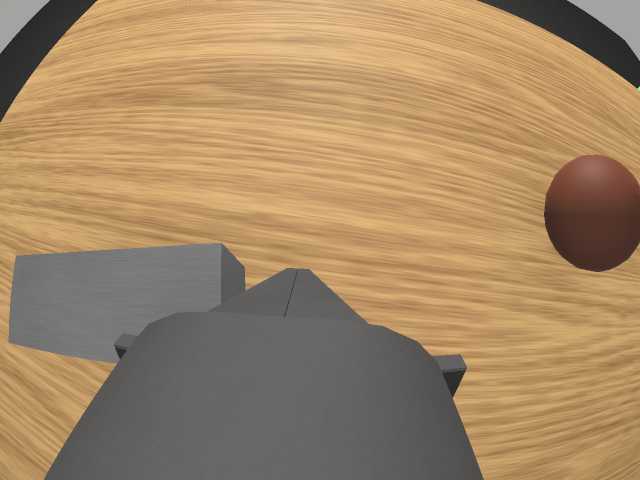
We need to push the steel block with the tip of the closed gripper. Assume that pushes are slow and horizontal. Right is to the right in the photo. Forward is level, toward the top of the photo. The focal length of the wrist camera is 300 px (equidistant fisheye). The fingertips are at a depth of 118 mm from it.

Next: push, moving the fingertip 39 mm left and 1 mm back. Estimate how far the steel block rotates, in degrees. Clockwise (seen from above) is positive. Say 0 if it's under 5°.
0

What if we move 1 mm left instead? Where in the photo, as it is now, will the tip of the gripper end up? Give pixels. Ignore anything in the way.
(296, 282)
